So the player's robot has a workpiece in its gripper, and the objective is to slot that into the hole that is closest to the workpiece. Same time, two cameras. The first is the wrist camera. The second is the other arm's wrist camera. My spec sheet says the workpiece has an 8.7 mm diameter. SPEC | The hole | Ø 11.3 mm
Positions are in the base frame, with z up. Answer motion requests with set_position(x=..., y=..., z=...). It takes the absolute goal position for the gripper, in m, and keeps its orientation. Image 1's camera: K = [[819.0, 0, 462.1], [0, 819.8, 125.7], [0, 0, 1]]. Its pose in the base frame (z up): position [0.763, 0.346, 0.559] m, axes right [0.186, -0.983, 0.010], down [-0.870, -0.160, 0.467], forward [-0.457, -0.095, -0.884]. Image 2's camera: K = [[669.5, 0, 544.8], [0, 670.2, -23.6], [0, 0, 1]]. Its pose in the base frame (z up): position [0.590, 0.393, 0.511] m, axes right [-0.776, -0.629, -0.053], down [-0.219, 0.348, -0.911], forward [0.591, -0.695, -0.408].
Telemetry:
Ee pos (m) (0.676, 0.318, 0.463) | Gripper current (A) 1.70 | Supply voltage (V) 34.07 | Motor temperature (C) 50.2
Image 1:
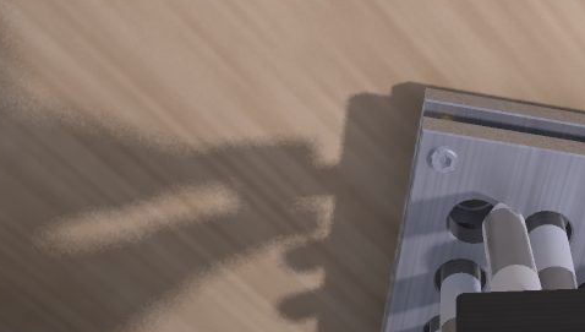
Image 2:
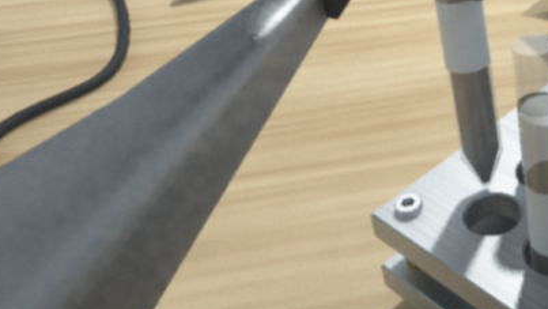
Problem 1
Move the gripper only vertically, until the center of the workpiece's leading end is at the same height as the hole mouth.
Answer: set_position(x=0.676, y=0.318, z=0.462)
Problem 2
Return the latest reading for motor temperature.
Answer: 50.2 C
